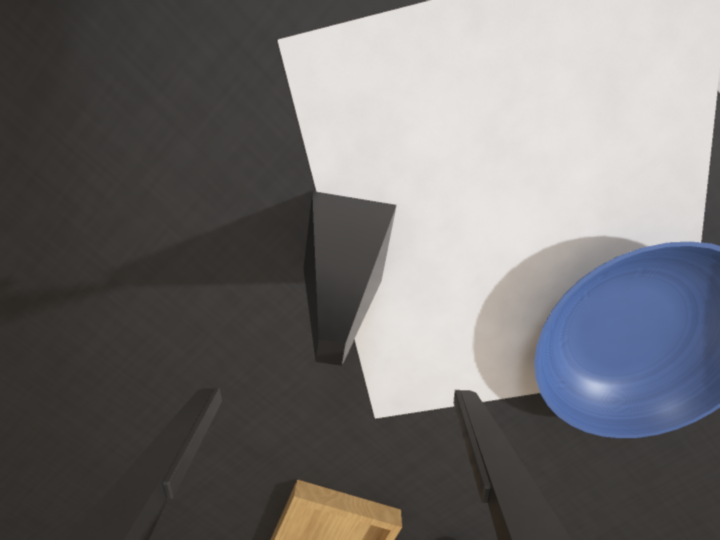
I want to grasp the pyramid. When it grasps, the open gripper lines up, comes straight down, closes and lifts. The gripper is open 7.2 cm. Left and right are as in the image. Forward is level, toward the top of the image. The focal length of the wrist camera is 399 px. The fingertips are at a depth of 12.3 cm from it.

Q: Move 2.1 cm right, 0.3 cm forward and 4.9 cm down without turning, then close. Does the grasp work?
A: No
